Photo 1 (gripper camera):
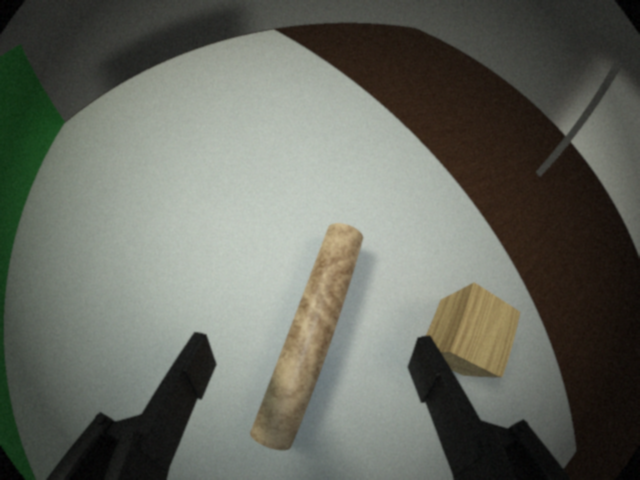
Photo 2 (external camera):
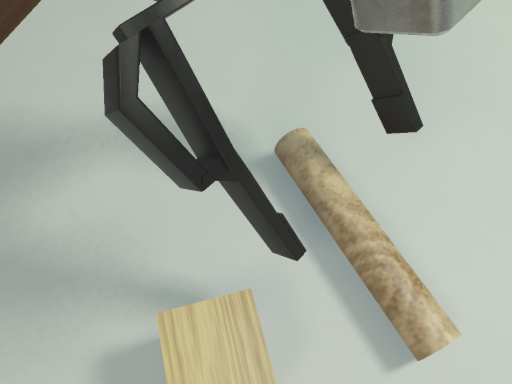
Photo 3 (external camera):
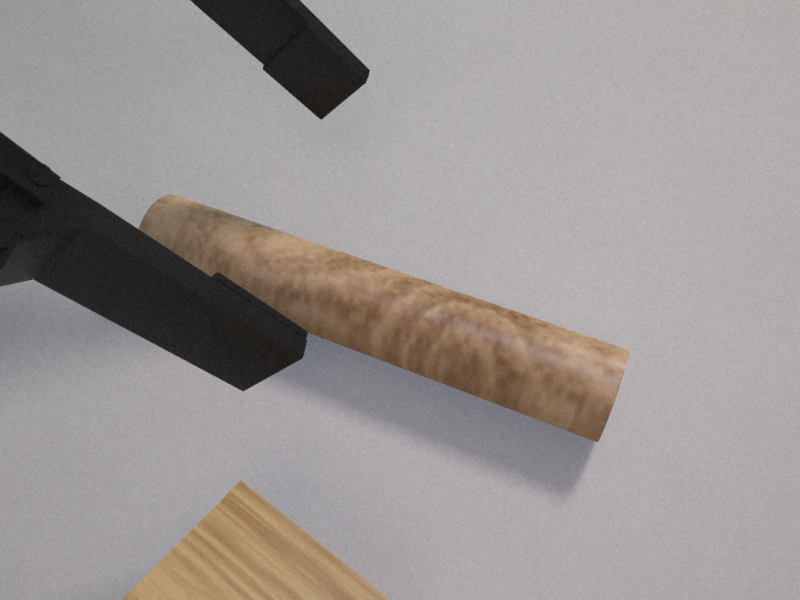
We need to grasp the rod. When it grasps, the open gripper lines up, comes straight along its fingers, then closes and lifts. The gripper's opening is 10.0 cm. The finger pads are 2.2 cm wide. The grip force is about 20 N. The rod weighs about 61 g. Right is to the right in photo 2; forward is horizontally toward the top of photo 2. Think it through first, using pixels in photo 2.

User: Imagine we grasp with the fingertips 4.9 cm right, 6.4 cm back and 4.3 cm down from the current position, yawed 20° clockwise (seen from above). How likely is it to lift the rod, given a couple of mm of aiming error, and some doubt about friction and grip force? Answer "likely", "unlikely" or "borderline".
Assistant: Open fingertips: (360, 364) and (499, 283)
Their height above the table: 1.5 cm
Way in: clear.
The fingers overlap it by 3.0 cm from their tips.
Width at the pads: 2.9 cm
Once gripped, the pads press on it about 5° from head-on.
Weight: about 61 g
Center of mass: (355, 231)
The pads can hold that.
Answer: likely
